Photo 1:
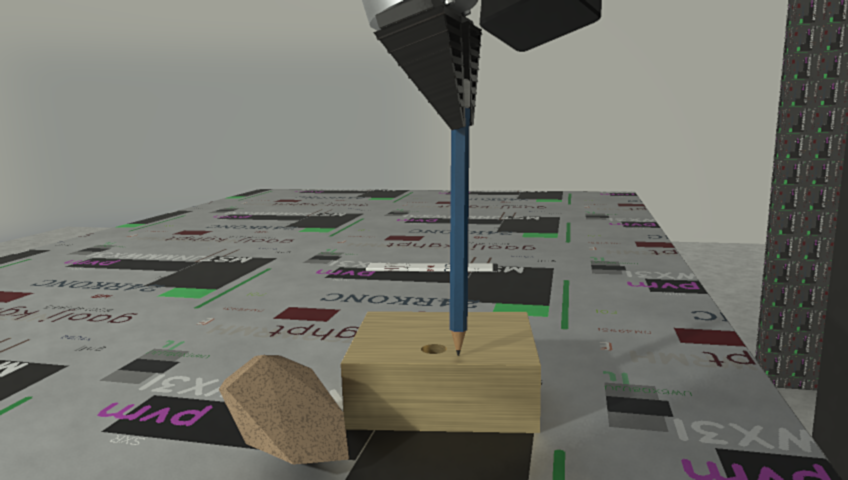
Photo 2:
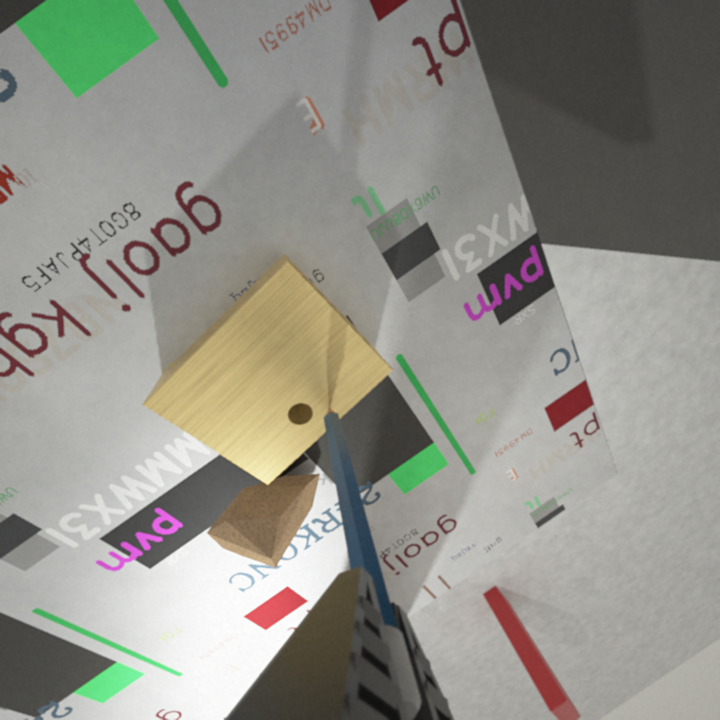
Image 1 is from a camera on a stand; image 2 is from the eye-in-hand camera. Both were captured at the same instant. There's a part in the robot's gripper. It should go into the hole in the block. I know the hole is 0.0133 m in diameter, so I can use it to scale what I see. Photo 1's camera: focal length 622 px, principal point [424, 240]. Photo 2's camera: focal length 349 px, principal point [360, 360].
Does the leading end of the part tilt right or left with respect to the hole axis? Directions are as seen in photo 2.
right

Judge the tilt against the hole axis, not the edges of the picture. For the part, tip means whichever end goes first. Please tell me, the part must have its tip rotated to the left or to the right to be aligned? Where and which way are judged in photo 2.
To the left.

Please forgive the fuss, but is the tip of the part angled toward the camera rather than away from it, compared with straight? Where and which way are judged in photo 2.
No

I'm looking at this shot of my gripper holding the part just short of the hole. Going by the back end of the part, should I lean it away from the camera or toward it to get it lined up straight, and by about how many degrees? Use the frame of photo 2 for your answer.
Away from the camera, 6°
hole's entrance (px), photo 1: [434, 348]
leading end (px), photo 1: [458, 355]
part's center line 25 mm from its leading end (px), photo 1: [458, 305]
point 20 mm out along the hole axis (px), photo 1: [433, 311]
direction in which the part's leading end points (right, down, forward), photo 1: [0.00, 1.00, 0.09]
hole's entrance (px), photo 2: [300, 414]
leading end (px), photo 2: [329, 408]
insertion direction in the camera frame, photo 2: [-0.24, -0.37, 0.90]
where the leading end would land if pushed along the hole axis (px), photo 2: [329, 408]
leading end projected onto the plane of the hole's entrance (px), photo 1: [458, 356]

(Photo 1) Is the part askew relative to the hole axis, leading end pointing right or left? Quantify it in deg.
1° left

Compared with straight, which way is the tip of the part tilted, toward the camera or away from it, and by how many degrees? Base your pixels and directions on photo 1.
Toward the camera, 7°

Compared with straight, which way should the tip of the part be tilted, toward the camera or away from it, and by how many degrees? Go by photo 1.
Away from the camera, 7°

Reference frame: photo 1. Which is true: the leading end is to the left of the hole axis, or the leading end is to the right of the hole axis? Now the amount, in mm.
12 mm right

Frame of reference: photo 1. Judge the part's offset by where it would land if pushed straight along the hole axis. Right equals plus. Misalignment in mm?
12 mm
